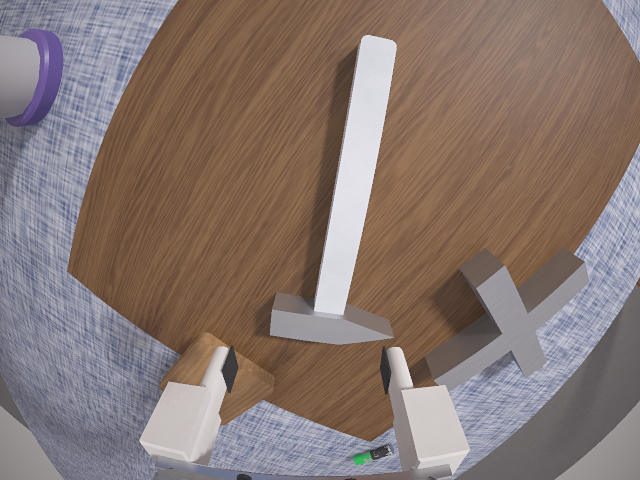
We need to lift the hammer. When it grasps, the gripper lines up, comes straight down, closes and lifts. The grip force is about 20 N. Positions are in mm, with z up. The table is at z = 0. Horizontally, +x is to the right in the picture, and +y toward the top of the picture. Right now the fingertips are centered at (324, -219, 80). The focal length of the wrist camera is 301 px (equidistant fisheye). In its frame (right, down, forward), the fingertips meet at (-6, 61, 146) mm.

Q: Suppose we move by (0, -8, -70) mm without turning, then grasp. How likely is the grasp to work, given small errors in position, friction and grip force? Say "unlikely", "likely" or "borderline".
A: likely

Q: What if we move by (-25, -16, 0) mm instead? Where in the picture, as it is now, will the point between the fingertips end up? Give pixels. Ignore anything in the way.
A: (263, 377)

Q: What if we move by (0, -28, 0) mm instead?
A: (308, 393)
